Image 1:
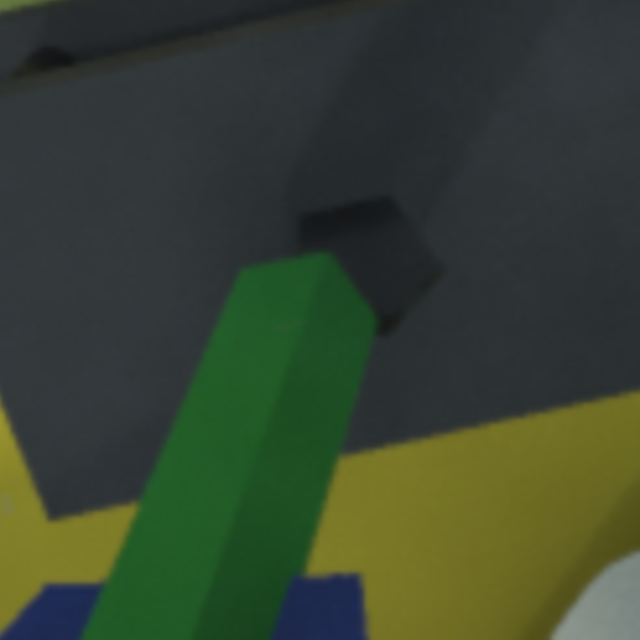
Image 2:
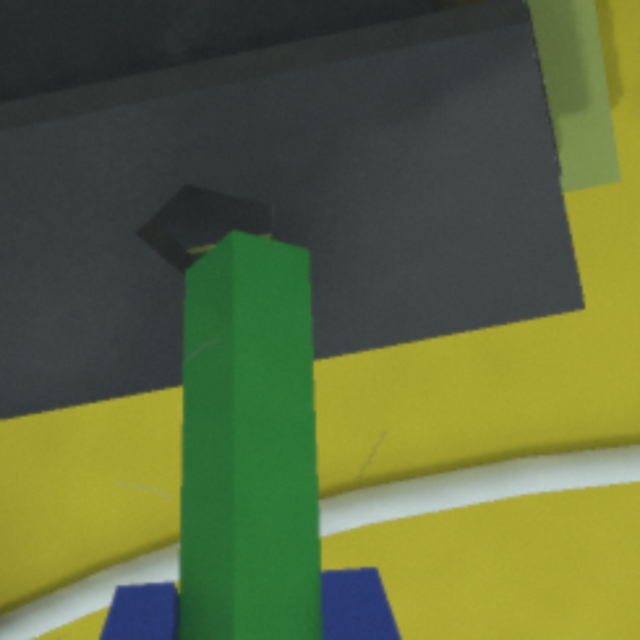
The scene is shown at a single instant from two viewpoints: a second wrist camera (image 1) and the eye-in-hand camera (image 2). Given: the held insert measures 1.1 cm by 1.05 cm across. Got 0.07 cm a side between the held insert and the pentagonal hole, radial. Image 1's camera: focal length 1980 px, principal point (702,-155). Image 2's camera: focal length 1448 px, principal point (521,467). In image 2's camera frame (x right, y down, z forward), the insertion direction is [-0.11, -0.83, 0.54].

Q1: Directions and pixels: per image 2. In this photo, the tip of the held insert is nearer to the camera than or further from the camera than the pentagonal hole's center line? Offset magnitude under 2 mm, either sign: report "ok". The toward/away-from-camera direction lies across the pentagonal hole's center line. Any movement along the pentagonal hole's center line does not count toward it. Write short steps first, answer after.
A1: Image 2: leading end at (252,267), pentagonal hole at (211,235)
Image 1: leading end at (303,308), pentagonal hole at (361,265)
Let g be the gap along the axis, d the offset away from image 2's camera, and s the offset to the right in image 2
s ≈ 3.6 mm
In image 2 it looks 2.7 mm out along the axis: 0.74 g + 0.68 d - 0.01 s = 2.7
In image 1 it looks 4.2 mm out along the axis: 0.51 g - 0.84 d + 0.21 s = 4.2
Solving: g = 4.8 mm, d = -1.2 mm
Answer: ok
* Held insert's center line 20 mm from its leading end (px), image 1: (247,464)
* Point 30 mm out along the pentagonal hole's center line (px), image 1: (287,500)
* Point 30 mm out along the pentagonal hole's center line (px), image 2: (209,517)
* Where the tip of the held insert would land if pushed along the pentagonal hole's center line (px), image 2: (252,226)
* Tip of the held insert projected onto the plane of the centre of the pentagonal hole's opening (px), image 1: (315,276)
